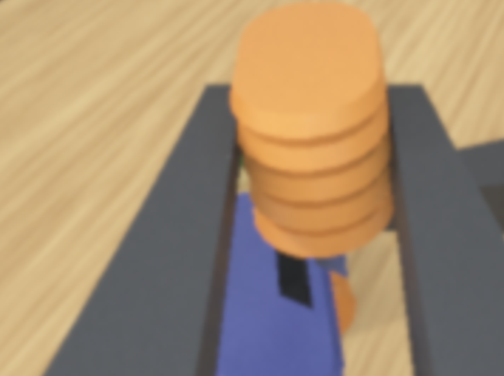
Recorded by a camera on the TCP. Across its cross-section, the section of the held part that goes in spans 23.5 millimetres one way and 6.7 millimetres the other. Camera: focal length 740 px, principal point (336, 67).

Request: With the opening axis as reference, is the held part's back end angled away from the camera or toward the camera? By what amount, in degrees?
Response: 0°
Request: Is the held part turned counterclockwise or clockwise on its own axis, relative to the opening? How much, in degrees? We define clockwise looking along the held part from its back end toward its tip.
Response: Clockwise, 6°
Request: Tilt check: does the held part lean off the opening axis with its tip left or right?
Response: Right
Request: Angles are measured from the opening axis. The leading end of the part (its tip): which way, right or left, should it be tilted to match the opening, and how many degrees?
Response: Left, 6°
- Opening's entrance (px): (292, 267)
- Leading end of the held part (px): (331, 240)
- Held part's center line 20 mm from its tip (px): (322, 169)
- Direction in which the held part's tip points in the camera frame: [0.09, 0.83, 0.54]
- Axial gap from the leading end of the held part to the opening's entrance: 8.0 mm
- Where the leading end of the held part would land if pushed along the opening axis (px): (330, 266)
